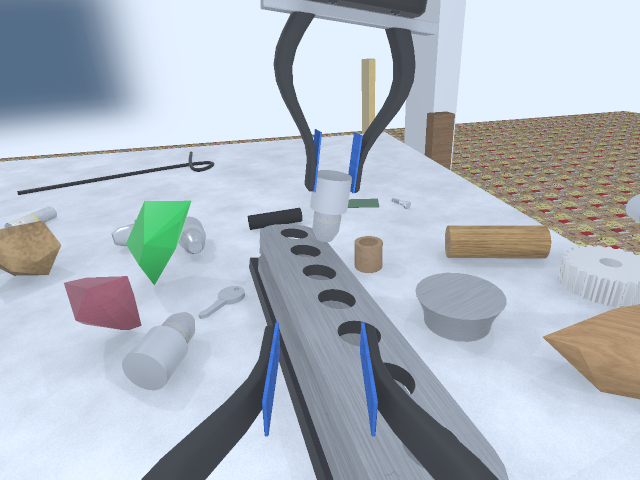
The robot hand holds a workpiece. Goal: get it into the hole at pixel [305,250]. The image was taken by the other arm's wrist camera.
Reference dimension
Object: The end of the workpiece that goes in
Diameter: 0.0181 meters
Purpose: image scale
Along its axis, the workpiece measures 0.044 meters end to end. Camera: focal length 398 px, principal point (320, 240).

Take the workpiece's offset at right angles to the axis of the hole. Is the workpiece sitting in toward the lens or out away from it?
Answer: out

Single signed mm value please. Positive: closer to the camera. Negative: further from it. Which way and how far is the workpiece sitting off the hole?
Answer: -3.6

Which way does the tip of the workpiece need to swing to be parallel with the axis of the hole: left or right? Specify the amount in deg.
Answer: 1° right

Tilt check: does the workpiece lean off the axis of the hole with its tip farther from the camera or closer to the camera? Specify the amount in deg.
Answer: 3° farther

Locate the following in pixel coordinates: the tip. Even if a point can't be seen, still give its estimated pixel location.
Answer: (324, 238)

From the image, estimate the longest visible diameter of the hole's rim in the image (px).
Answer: 30

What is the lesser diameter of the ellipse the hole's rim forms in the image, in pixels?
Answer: 12

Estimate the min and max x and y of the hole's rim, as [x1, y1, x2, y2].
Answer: [290, 244, 320, 257]

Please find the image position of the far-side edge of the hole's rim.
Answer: (306, 245)

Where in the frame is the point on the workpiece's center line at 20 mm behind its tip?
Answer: (328, 211)

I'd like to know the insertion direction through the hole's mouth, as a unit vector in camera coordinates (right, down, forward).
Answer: [-0.11, 0.92, 0.37]

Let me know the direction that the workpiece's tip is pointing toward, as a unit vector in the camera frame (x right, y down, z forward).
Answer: [-0.12, 0.90, 0.41]

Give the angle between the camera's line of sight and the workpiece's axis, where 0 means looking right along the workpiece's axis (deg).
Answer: 66

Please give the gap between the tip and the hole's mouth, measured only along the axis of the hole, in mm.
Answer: 8.9

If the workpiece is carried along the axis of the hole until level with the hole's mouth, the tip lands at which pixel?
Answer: (323, 250)

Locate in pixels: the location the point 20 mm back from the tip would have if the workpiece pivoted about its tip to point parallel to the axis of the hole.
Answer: (327, 210)
